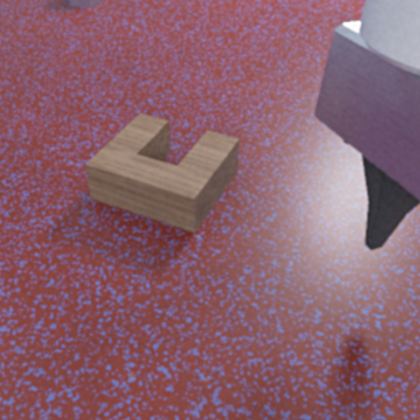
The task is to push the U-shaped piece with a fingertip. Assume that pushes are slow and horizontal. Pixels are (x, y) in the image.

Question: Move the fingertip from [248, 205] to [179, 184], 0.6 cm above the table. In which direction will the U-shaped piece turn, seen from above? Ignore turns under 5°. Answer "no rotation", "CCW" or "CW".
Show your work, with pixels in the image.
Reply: In the image, it goes mostly left.
The center of mass is at [162, 171]. Projected to the push's height, it's at [162, 179].
The push's line passes through the center of mass.
Pushing left, through the center of mass, slides it with almost no turn.
Answer: no rotation
